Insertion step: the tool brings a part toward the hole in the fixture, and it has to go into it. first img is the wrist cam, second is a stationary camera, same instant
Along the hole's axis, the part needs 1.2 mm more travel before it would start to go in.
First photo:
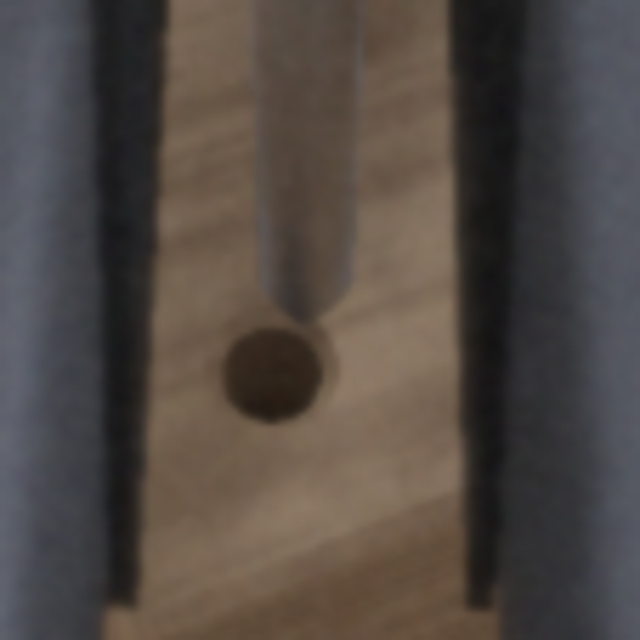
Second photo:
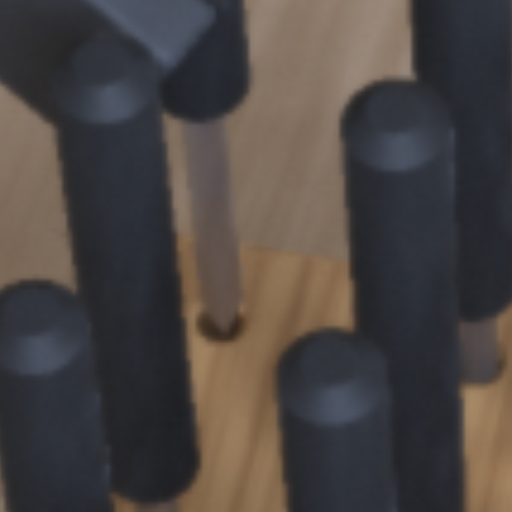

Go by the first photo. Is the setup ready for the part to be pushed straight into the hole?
No. Move the part 1 mm left and 2 mm toward the camera. Then push it straight in.
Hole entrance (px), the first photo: [271, 369]
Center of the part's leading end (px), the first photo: [305, 321]
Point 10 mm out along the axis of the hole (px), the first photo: [270, 277]
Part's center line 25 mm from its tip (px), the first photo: [307, 63]
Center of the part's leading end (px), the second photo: [224, 330]
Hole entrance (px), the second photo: [219, 318]
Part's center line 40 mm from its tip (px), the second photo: [199, 77]
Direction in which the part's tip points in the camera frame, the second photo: [0.06, 0.47, 0.88]
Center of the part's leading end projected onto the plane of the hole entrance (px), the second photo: [225, 337]
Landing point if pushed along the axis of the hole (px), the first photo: [305, 331]
